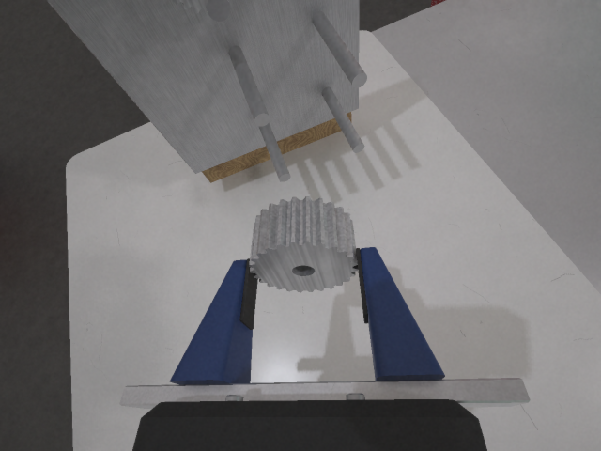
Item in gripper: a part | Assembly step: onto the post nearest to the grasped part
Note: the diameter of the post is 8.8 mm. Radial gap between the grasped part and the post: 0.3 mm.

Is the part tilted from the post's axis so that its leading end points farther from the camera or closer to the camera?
Farther

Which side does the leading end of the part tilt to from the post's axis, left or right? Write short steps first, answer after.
Leading end at [303, 228]
20 mm back along its center line: [303, 269]
If it were straight, that would be at [319, 269]
The difference has a component of 14.5 px left
At about 2.43 px/mm, that's 14.5 / 2.43 = 6.0 mm
Its tail end leans asin(6.0 / 20) = 17° that way, so its leading end points right
=> Right

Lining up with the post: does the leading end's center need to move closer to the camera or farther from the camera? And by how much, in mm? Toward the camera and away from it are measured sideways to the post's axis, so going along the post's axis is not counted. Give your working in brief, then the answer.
Leading end at [303, 228], post at [262, 120]
Gap along the axis ≈ 71.0 mm
Pushed straight on, it lands at [260, 120]
Its miss has a component of 0.5 px closer to the camera
Scale that way ≈ 1.43 px/mm
Offset = 0.5 / 1.43 = 0.3 mm
=> 0.3 mm farther
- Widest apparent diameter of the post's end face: 16 px
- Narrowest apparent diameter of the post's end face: 12 px
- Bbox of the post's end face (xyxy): [254, 113, 269, 126]
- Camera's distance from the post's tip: 17.5 cm
